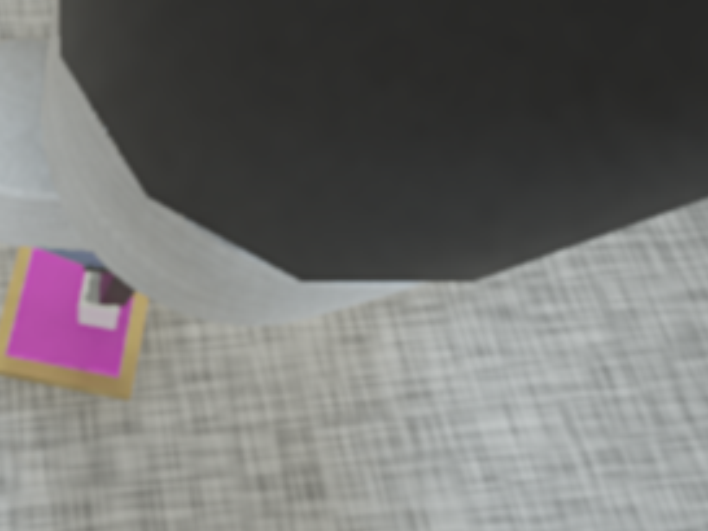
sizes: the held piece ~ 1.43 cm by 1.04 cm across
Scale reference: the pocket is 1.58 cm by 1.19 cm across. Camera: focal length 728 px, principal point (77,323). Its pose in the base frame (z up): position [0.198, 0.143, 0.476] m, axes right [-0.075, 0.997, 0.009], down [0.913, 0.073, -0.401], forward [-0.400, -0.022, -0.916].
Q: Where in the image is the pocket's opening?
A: (102,287)
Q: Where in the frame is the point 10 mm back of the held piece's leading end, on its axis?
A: (118,278)
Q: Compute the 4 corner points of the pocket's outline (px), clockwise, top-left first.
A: (91,267), (121,272), (113,308), (83,302)
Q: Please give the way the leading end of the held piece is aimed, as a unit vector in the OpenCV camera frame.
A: [-0.14, 0.27, 0.95]
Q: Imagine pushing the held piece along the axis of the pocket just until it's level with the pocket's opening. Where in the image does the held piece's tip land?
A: (110,308)
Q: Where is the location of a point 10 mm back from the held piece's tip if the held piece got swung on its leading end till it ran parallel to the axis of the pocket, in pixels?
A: (114,275)
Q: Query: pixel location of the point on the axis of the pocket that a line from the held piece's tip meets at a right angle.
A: (104,265)
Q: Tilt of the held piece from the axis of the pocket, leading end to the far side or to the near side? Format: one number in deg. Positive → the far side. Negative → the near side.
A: 7
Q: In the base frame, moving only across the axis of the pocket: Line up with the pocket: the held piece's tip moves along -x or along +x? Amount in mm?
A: 8.8 mm -x
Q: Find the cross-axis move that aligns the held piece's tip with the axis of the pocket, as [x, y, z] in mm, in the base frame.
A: [-8.8, -3.6, 0.0]
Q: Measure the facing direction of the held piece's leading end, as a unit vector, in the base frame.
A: [-0.13, -0.14, -0.98]
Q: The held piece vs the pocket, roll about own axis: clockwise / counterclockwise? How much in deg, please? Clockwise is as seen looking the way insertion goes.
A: 10° counterclockwise
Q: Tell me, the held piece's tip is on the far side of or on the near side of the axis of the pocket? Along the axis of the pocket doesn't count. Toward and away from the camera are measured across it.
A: near side
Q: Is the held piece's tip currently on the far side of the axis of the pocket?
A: no
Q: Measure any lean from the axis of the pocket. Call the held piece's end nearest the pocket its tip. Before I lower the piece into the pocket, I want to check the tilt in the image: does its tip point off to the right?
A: No
